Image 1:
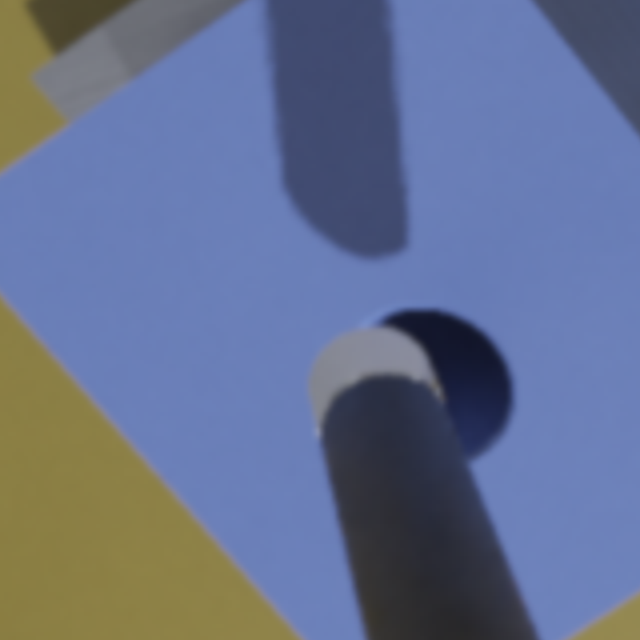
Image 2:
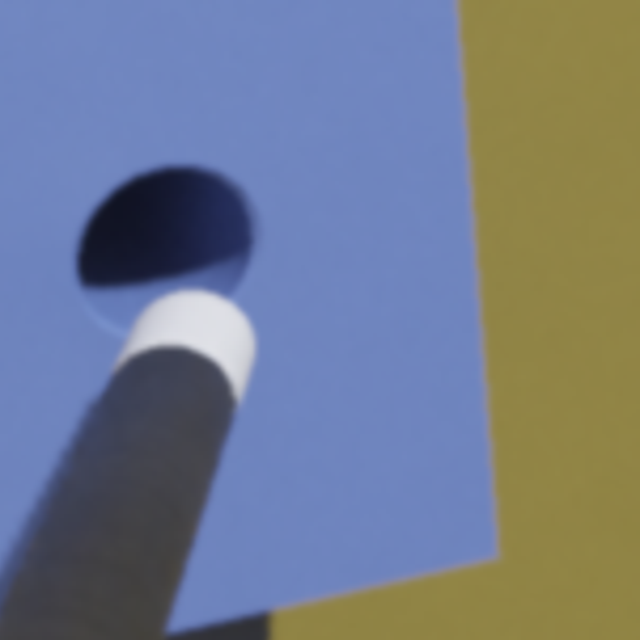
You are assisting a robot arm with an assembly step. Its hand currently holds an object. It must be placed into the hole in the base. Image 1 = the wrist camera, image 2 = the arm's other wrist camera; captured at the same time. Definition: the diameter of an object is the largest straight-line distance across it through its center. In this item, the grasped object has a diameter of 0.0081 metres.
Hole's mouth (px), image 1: (426,387)
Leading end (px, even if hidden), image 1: (368,379)
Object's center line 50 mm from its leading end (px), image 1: (441,609)
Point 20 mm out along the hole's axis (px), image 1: (324,501)
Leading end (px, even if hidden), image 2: (192,345)
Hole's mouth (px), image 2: (166,254)
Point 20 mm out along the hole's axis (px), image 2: (273,347)
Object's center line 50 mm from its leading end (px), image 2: (95,589)
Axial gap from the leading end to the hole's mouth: 8.1 mm
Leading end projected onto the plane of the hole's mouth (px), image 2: (152,308)
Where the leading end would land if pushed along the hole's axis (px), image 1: (408,337)

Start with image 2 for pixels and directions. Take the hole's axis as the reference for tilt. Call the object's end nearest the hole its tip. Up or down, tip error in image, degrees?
Down 2°

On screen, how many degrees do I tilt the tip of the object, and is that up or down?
2°, up

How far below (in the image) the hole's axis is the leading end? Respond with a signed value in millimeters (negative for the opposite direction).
+4.0

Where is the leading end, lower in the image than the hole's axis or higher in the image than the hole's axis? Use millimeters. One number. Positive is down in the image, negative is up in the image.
+4.0

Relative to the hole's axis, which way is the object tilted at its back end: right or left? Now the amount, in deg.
Left, 25 deg

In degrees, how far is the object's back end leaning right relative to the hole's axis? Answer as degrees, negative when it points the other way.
-25

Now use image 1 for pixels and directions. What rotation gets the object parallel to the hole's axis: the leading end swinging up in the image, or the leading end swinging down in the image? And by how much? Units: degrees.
Up, 6 deg

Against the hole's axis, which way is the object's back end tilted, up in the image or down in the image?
Up

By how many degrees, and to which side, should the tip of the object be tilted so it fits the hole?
24° to the right

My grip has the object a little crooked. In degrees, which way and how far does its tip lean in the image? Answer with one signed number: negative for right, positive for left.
24°
